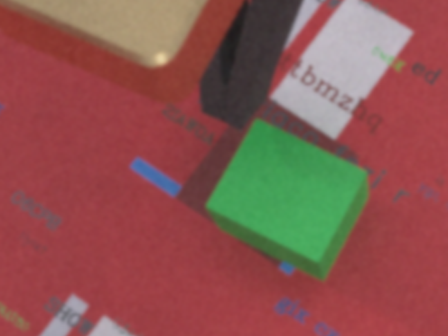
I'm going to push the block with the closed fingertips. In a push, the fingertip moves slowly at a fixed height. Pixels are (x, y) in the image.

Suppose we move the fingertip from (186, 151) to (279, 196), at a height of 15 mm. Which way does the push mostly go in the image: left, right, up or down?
right

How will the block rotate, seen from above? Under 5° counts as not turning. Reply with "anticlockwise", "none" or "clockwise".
none
